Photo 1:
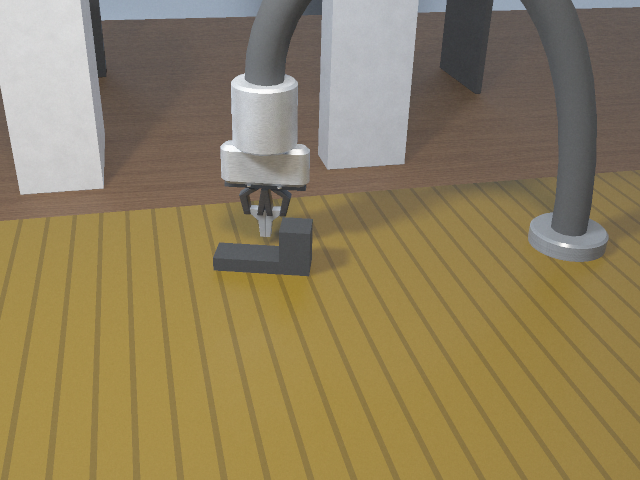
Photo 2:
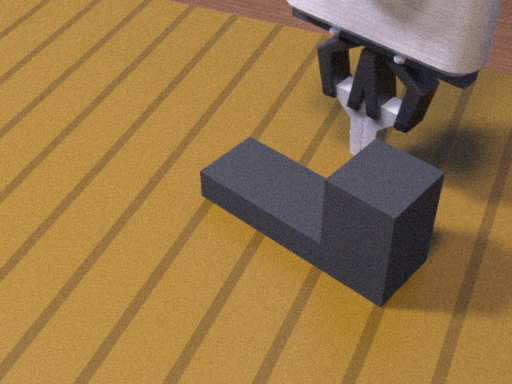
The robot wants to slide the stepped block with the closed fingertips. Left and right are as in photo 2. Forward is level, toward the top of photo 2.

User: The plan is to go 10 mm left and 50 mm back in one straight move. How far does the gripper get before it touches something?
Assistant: About 26 mm
